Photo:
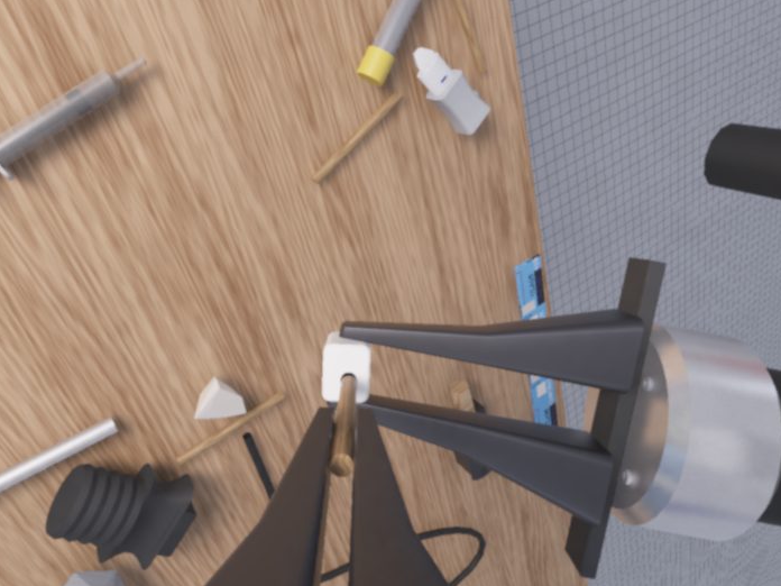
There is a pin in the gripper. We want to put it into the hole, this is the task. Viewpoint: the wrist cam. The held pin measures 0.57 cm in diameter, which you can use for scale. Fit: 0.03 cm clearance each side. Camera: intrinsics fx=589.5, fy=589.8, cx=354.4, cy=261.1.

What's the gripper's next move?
It's lined up and straight, so guide it straight in.
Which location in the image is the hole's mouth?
[348, 380]
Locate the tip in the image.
[348, 383]
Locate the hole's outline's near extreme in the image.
[349, 371]
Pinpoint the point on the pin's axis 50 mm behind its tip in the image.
[344, 435]
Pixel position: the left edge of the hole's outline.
[340, 379]
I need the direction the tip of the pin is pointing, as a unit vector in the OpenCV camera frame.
[0.01, -0.07, 1.00]
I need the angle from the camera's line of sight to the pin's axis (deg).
16°
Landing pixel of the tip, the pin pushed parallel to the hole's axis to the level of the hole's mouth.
[349, 380]
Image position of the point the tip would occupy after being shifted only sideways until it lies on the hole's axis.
[348, 383]
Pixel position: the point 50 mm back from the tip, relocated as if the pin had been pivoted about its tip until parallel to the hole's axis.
[343, 435]
